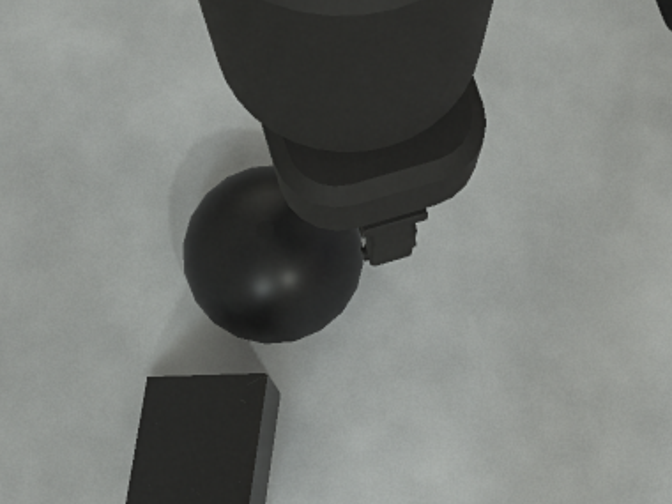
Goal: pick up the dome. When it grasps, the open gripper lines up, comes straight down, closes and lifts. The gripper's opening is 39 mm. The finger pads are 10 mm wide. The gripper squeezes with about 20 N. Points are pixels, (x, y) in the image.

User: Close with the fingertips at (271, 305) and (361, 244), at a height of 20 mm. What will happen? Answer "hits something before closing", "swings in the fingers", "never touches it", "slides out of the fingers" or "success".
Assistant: hits something before closing
